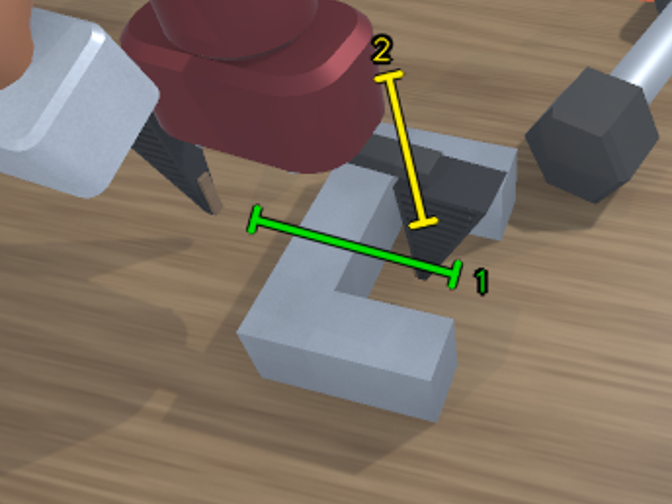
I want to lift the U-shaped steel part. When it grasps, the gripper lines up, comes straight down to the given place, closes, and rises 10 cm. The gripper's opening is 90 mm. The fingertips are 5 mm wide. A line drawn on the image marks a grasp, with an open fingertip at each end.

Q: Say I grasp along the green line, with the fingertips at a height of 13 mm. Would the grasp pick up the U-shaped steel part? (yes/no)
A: yes
